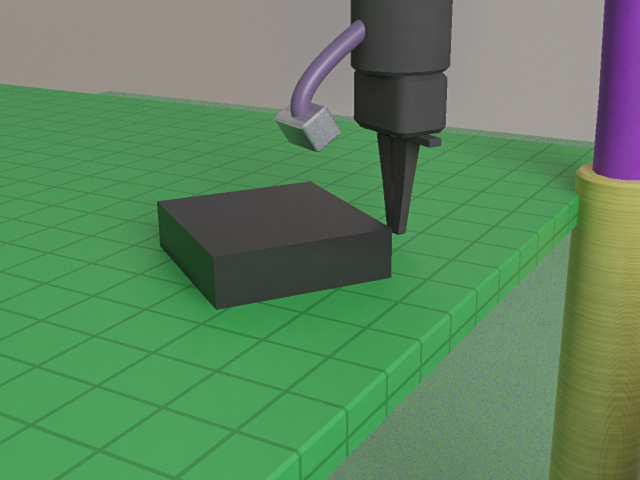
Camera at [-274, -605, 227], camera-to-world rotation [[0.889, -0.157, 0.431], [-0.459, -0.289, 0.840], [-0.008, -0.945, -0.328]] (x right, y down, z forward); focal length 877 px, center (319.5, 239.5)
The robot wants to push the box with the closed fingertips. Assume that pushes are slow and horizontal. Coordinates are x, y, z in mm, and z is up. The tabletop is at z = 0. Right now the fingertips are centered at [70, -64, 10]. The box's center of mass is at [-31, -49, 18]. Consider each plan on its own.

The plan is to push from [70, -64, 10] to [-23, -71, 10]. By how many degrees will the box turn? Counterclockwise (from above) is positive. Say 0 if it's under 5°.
-10

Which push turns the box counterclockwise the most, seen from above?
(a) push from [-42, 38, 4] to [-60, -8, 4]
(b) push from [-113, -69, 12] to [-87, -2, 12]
(a)

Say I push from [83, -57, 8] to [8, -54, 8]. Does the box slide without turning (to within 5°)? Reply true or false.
true

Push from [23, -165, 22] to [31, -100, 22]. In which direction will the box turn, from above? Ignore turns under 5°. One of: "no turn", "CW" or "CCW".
CCW

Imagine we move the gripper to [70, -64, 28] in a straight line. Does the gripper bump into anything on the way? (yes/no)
no

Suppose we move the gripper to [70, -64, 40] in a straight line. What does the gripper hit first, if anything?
Nothing

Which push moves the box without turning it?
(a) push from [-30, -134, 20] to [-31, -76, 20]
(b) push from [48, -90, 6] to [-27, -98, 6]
(a)

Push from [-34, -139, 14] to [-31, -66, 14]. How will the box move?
It slides along with almost no turn.

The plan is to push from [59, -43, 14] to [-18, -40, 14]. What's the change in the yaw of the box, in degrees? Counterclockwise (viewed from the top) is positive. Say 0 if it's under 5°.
9

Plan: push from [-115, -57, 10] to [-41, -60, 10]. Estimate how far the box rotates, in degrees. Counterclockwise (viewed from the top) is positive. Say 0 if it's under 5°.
10

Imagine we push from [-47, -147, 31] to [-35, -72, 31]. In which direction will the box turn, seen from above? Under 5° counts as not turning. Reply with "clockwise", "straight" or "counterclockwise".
straight

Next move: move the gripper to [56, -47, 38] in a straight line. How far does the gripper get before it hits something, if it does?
All the way
